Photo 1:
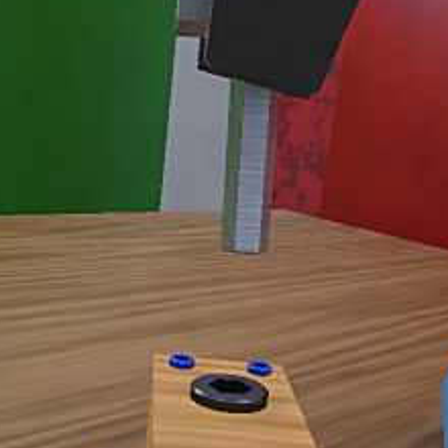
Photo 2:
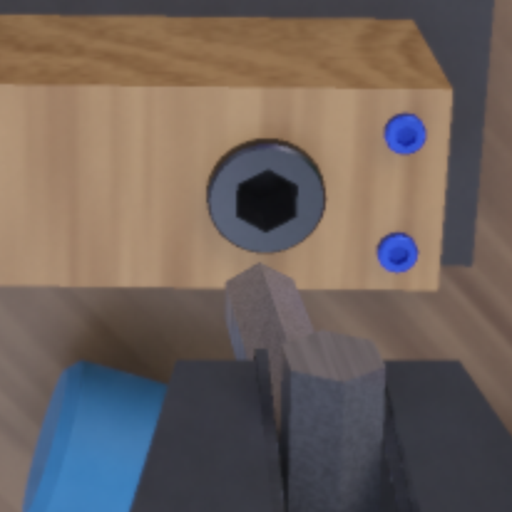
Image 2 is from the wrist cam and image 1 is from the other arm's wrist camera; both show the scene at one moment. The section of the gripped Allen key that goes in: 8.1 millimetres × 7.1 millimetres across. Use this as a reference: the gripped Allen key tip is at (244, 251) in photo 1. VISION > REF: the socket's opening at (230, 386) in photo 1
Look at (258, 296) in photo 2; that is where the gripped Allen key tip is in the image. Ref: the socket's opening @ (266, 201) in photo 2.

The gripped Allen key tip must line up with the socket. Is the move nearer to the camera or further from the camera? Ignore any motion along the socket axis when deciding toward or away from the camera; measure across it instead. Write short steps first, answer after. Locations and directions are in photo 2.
Photo 2: tip at (258, 296), socket at (266, 201)
Photo 1: tip at (244, 251), socket at (230, 386)
Let g be the gap along the axis, d the offset away from photo 2's camera, and s the offset to the right in photo 2
s ≈ -2.5 mm
In photo 2 it looks 9.5 mm out along the axis: 0.42 g + 0.91 d + 0.02 s = 9.5
In photo 1 it looks 23.0 mm out along the axis: 0.94 g + 0.1 d + 0.32 s = 23.0
Solving: g = 25.5 mm, d = -1.3 mm
Final answer: further

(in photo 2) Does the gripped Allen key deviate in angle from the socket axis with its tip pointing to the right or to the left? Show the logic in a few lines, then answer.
Tip at (258, 296)
30 mm back along its center line: (311, 456)
If it were straight, that would be at (282, 473)
The difference has a component of 30.9 px to the right
At about 12.11 px/mm, that's 30.9 / 12.11 = 2.6 mm
Its rear end leans asin(2.6 / 30) = 5° that way, so its tip points to the left
Final answer: left

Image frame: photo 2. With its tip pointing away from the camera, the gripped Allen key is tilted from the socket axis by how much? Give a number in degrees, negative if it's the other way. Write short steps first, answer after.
If it were straight, the gripped Allen key would be seen about 29° from end-on
It's seen about 27° from end-on
Its rear end leans 29 - 27 = 2° nearer to the camera, so its tip points further from the camera
Final answer: +2
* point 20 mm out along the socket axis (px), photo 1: (244, 280)
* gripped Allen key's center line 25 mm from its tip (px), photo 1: (254, 98)
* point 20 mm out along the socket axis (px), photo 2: (280, 279)
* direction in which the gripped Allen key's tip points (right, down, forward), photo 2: [-0.08, -0.23, 0.97]
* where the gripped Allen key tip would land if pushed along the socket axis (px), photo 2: (244, 193)
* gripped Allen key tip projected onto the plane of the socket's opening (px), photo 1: (226, 391)

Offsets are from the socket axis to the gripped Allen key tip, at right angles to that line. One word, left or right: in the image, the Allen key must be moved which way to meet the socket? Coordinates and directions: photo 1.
right

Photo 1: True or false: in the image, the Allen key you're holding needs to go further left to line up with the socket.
False

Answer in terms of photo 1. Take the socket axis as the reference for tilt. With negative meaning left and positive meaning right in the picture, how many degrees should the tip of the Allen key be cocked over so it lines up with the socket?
-3°

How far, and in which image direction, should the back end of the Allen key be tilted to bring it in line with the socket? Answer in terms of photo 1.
3° to the right
